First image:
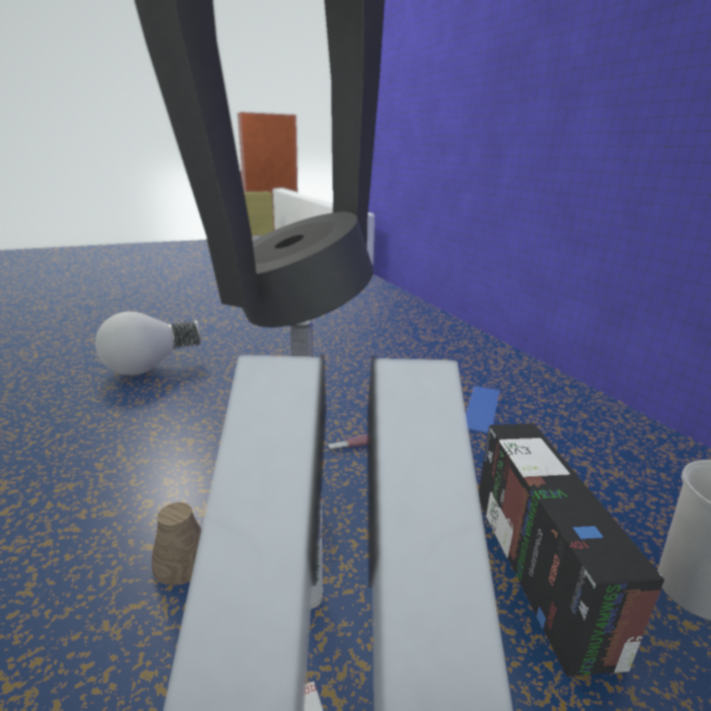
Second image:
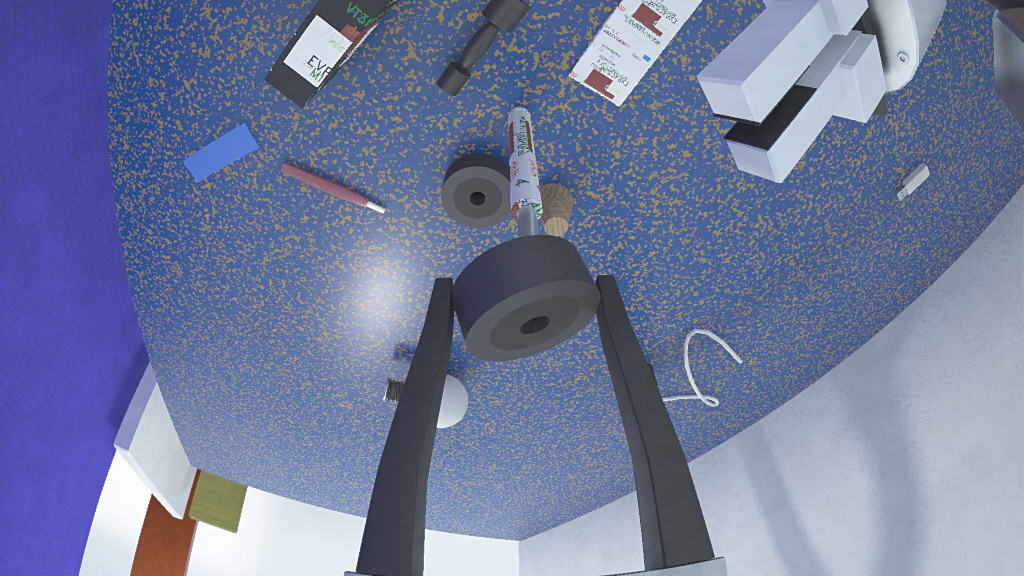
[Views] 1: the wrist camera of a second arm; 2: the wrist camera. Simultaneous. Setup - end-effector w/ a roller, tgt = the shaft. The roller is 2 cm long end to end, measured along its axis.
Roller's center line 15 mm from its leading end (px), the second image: (530, 314)
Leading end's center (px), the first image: (310, 292)
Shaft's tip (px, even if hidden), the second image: (530, 260)

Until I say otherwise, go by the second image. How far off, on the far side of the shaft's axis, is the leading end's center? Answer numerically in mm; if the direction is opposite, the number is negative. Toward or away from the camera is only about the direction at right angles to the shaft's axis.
0
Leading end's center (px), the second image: (516, 279)
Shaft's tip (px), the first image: (301, 322)
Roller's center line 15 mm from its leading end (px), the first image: (294, 254)
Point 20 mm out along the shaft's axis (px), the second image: (533, 299)
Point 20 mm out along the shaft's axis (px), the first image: (300, 267)
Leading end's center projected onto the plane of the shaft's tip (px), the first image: (310, 317)
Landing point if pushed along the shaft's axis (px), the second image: (515, 261)
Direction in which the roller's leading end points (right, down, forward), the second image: [-0.32, -0.79, 0.52]

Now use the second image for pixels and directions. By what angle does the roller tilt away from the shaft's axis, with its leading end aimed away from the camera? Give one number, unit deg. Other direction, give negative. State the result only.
-13

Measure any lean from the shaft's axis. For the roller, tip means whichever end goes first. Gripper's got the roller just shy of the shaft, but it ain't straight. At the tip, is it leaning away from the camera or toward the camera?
Toward

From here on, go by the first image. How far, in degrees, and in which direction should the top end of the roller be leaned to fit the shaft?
20° to the right

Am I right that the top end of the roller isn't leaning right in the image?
Yes
